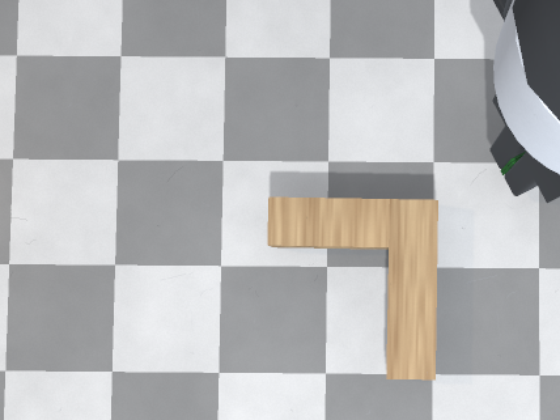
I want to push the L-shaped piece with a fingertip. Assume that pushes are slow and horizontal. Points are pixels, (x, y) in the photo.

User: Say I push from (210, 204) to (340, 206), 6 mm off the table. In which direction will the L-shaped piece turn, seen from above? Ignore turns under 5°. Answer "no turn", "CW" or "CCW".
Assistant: CW

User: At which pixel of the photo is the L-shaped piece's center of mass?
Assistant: (378, 262)

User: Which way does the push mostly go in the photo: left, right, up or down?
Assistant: right
